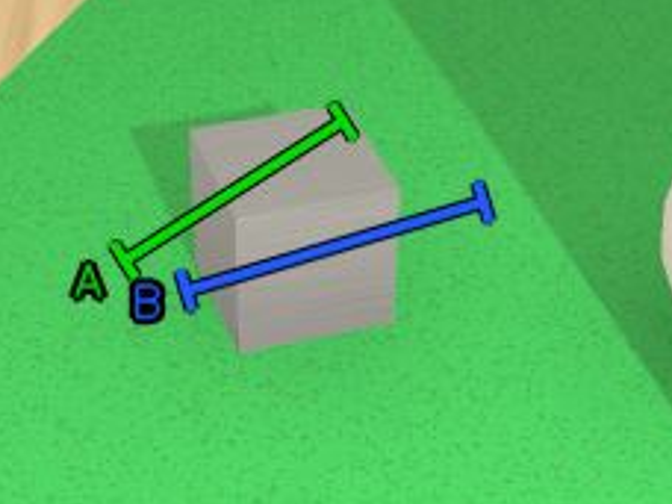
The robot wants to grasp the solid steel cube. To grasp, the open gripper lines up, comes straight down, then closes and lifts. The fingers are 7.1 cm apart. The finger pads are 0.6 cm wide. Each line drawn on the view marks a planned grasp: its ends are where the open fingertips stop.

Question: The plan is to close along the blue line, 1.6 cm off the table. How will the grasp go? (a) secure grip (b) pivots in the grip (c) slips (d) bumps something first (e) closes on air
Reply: a
